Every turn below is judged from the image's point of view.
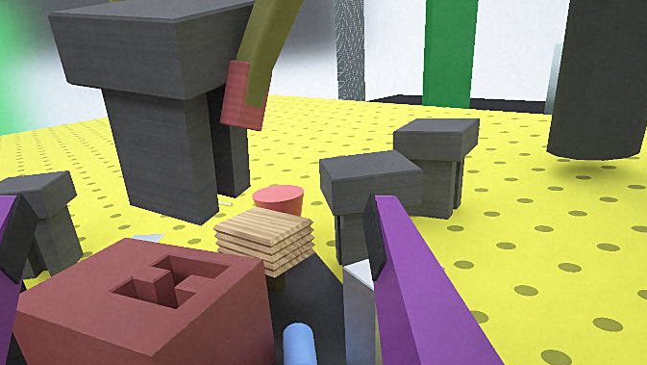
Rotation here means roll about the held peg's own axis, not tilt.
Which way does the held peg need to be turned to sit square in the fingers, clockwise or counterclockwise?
Clockwise
